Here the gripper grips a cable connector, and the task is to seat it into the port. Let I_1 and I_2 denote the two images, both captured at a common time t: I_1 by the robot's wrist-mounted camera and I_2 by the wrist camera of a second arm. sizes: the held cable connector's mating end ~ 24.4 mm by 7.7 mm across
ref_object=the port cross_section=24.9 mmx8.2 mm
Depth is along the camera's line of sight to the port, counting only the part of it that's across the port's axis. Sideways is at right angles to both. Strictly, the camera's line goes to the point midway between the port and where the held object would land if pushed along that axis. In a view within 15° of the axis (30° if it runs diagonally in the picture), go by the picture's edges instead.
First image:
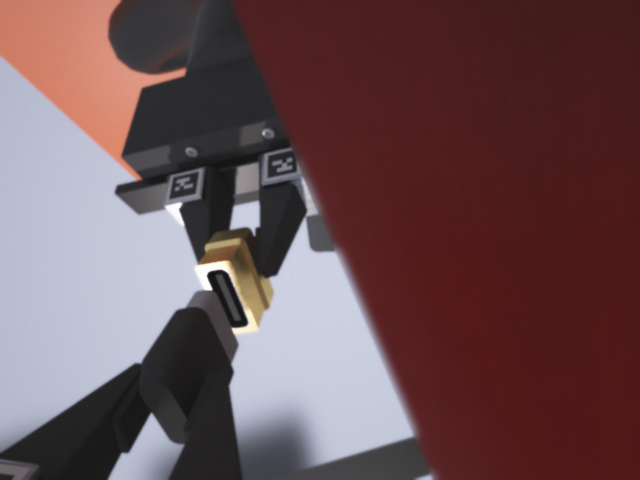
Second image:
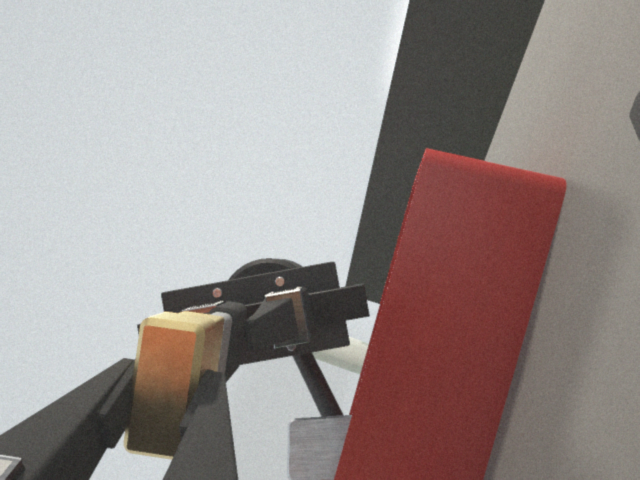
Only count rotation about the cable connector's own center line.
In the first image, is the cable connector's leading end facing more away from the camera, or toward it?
away
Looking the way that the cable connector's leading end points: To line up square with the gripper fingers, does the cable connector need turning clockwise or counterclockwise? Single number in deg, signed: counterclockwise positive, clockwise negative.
-18
